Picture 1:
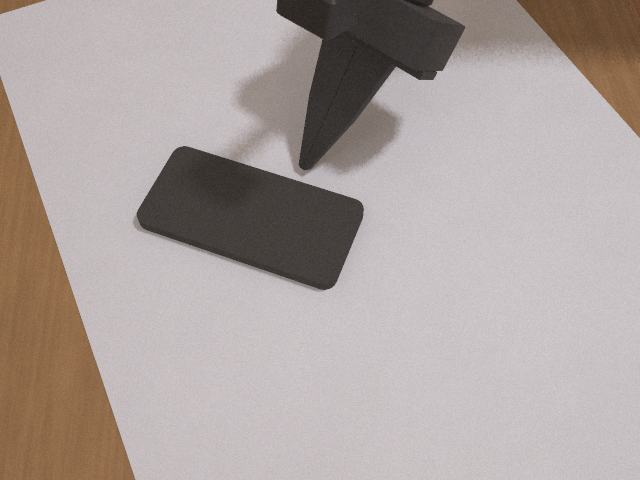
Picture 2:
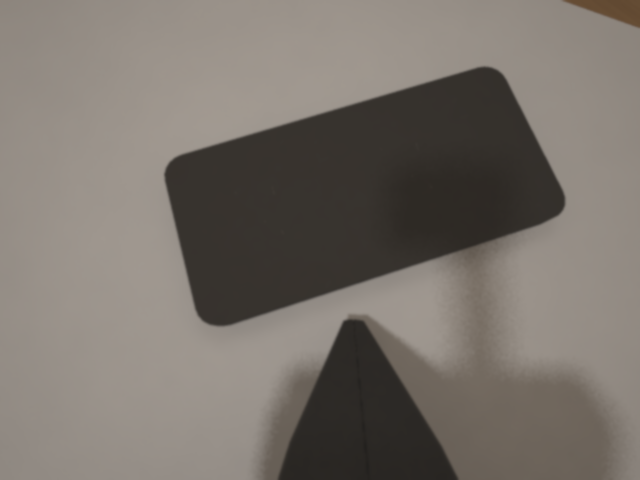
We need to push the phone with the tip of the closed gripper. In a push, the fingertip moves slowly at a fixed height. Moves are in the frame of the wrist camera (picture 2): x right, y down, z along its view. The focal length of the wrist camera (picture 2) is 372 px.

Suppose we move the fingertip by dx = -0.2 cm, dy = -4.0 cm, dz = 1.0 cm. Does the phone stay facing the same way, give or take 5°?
No
